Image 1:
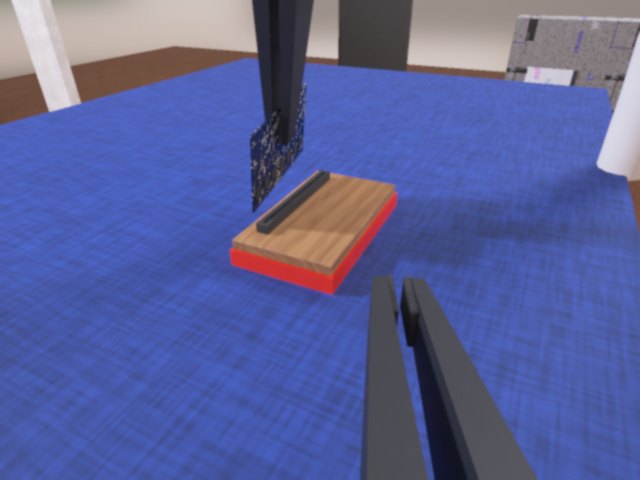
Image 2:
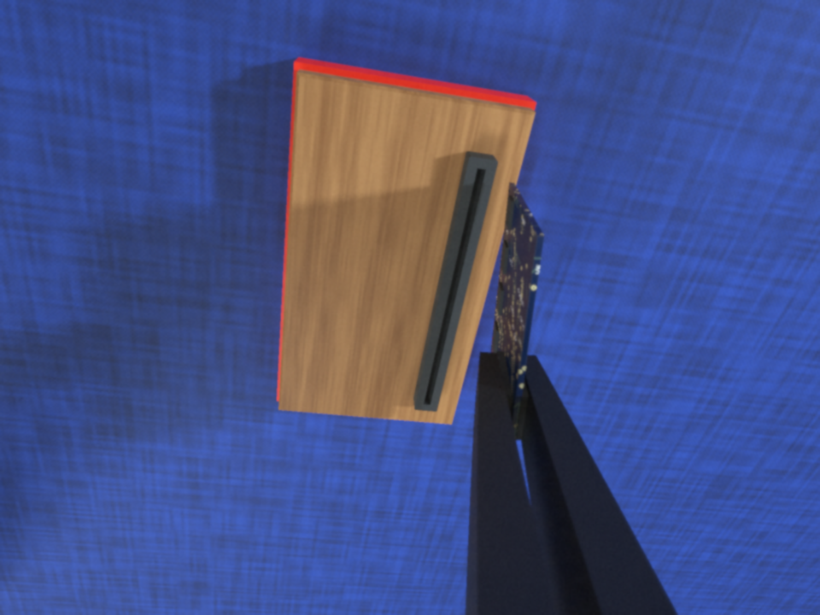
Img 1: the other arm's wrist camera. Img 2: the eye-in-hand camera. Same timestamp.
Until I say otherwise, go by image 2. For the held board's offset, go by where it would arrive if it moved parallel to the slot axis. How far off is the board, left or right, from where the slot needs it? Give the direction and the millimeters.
13.3 mm right
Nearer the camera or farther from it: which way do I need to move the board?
Nearer the camera.
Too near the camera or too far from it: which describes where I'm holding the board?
Too far from it.
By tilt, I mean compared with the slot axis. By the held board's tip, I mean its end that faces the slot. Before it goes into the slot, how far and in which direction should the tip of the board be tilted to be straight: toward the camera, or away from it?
8.7° toward the camera
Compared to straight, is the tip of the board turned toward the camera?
No
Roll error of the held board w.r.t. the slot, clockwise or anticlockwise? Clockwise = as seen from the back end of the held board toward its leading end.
Anticlockwise
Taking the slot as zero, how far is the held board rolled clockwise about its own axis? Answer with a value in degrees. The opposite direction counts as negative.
-7.3
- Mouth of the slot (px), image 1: [297, 194]
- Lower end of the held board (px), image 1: [280, 178]
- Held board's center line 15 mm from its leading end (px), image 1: [280, 162]
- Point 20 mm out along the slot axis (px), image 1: [296, 171]
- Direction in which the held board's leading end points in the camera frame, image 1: [-0.08, 0.76, 0.65]
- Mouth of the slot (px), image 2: [450, 301]
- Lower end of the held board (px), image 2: [496, 321]
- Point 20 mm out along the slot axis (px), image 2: [458, 331]
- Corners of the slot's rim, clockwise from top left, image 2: [476, 172], [485, 173], [431, 402], [424, 401]
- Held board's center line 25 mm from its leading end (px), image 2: [502, 356]
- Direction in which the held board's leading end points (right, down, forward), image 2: [0.07, -0.40, 0.91]
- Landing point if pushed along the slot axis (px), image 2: [490, 306]
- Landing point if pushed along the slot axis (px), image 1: [280, 191]
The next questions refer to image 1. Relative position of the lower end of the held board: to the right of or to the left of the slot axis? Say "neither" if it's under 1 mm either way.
Left
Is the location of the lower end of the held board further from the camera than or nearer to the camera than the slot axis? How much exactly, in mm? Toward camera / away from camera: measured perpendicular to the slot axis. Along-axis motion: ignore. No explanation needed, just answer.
Further, 7.8 mm
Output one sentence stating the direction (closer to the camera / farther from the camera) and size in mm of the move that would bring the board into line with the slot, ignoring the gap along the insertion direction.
Move it 7.8 mm closer to the camera.
